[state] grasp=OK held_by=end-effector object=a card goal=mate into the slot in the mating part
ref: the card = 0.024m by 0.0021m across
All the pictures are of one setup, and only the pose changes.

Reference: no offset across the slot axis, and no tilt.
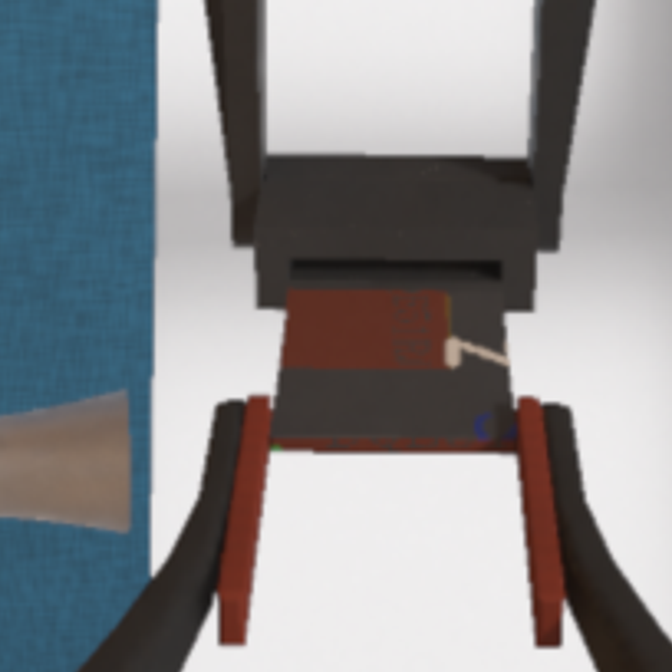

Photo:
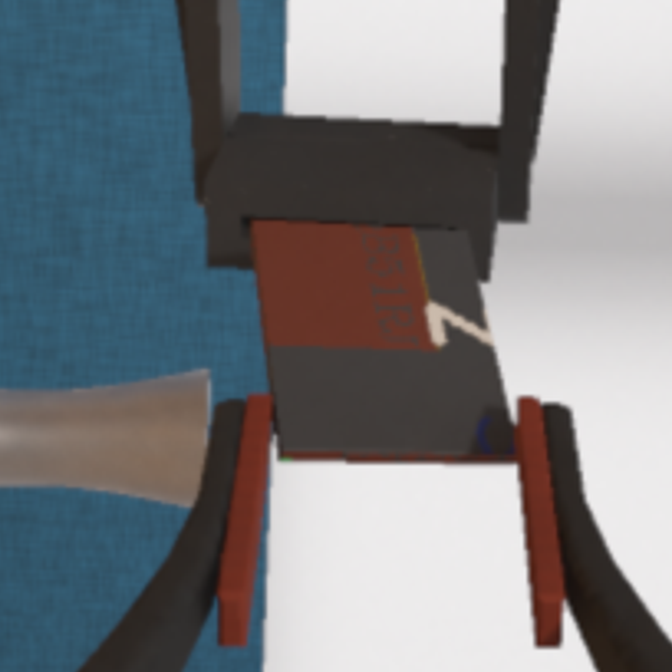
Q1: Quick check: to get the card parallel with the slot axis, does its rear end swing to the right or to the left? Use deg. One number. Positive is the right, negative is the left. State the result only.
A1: -18.5
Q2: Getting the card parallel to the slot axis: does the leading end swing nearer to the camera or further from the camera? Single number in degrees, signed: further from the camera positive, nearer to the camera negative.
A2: 16.0
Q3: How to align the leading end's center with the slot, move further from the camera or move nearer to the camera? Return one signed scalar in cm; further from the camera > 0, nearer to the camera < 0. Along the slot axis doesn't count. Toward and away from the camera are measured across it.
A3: 0.37
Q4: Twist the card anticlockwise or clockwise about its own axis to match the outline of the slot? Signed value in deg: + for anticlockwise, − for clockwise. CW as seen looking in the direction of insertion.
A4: 10.7
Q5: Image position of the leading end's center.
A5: [359, 231]
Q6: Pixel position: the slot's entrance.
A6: [347, 232]

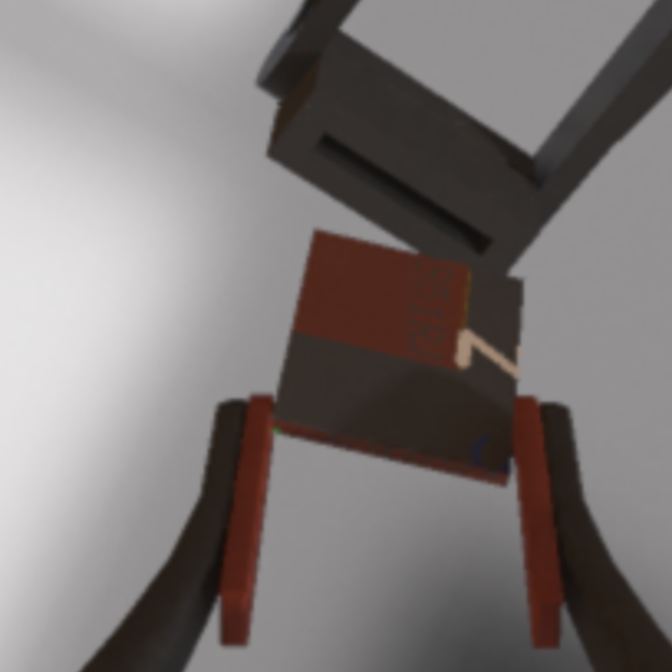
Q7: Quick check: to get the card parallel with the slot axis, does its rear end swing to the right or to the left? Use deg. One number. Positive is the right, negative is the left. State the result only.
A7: 3.2
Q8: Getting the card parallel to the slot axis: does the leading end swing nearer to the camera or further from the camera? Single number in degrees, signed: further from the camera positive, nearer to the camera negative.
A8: 8.6
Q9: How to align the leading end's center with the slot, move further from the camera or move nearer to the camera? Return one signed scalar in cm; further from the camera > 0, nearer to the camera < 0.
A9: 0.07
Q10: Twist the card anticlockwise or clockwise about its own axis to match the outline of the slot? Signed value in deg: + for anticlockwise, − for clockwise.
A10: -21.1
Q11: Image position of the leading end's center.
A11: [417, 260]
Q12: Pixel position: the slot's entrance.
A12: [404, 195]

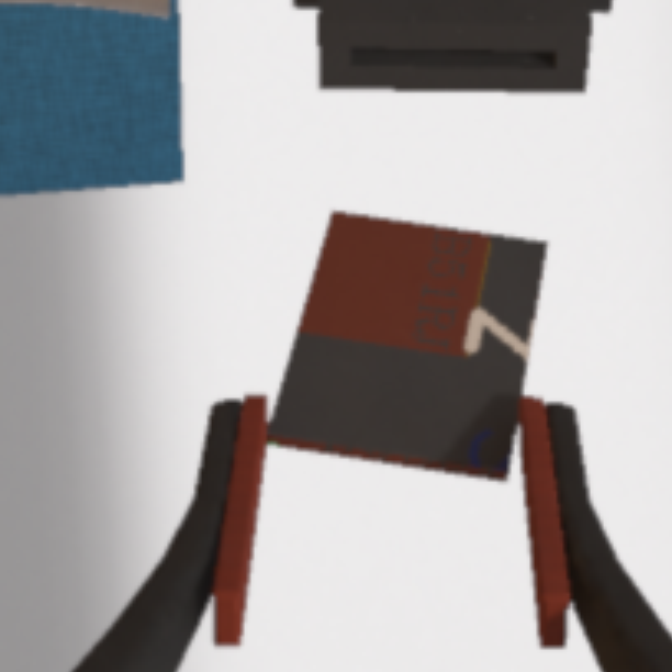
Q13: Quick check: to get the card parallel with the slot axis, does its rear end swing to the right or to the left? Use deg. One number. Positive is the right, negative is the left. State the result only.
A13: 9.5
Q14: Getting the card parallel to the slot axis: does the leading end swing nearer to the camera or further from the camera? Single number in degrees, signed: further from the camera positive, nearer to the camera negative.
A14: -0.6
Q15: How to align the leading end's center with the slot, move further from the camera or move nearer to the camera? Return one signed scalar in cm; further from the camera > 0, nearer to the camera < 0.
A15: -0.15
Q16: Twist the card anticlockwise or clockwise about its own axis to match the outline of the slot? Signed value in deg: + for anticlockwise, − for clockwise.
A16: 1.2
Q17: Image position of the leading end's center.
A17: [439, 230]
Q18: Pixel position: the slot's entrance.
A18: [453, 58]

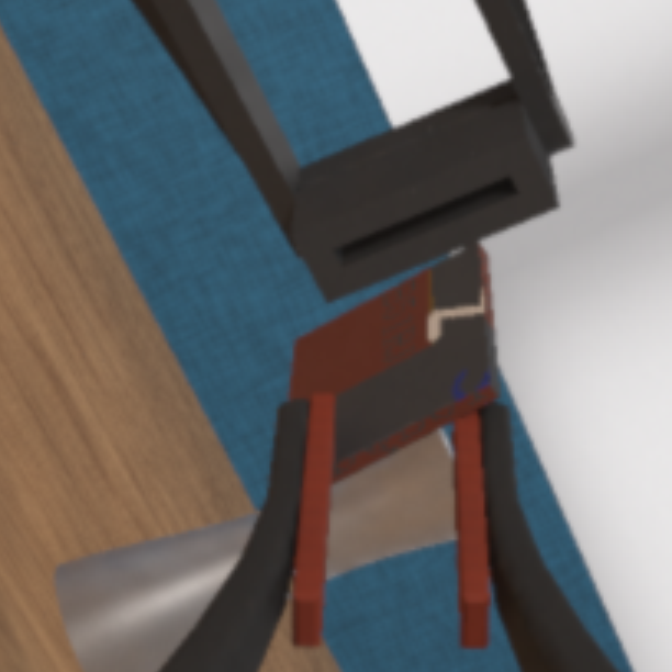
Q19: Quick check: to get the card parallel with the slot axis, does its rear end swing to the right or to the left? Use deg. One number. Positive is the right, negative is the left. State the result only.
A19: 0.0
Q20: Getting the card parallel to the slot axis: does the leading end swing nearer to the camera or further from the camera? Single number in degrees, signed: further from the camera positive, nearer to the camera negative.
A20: 0.0
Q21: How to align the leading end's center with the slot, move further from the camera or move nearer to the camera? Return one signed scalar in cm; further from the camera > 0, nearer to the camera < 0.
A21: 0.38
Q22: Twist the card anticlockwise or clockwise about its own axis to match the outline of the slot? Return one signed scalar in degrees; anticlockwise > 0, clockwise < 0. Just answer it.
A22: -6.3
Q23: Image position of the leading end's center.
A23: [390, 296]
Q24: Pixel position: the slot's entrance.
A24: [425, 221]

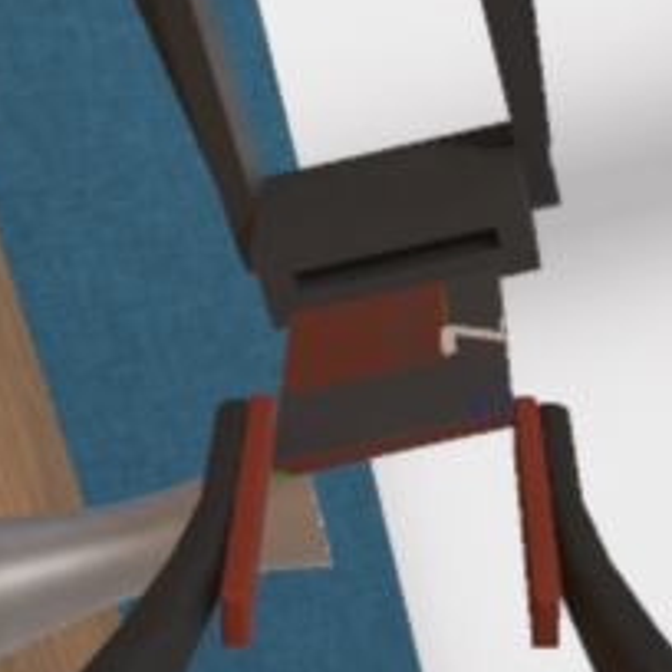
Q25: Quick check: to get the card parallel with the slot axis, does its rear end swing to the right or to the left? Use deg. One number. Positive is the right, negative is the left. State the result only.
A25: 0.0
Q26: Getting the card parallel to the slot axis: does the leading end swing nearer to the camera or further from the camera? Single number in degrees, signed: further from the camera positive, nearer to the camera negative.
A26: -0.2
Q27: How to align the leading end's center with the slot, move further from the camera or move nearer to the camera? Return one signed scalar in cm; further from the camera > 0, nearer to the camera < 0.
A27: 0.00
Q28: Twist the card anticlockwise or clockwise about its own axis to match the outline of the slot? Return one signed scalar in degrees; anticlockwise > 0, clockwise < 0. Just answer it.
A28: 0.0
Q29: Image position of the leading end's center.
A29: [395, 298]
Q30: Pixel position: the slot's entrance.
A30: [396, 260]

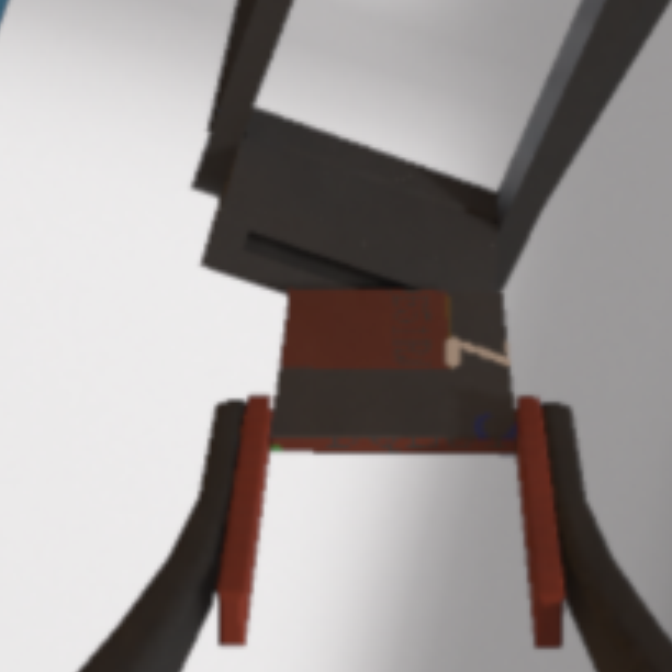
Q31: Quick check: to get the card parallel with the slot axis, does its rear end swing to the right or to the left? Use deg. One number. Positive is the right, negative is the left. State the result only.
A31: -2.3
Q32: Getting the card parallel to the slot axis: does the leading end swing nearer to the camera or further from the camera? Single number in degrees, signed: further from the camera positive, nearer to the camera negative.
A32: -5.3
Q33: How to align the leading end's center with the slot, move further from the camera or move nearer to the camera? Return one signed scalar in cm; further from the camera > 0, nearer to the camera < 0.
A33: 0.14
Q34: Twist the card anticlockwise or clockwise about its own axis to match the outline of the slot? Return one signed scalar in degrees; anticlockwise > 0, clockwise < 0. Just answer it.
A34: -19.6
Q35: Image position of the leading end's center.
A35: [395, 297]
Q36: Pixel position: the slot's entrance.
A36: [347, 274]

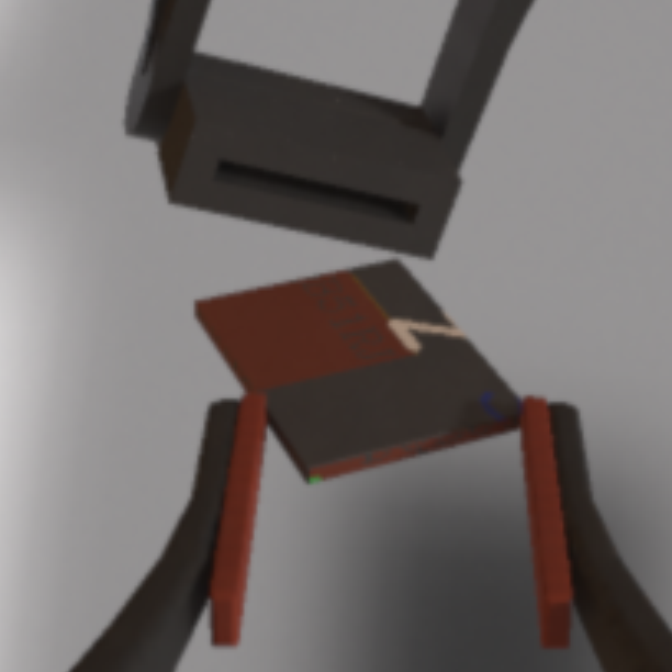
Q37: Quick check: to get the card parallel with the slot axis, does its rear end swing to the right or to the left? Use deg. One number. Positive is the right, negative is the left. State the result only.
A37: -11.4
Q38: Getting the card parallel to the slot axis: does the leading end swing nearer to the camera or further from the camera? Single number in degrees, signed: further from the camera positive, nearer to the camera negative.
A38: 6.8
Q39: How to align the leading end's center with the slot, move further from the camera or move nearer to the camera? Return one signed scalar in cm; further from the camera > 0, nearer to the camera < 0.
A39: -0.37
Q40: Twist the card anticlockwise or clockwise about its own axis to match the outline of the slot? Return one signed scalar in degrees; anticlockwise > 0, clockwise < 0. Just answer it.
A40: -18.4
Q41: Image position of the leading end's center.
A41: [298, 285]
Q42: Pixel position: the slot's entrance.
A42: [318, 192]
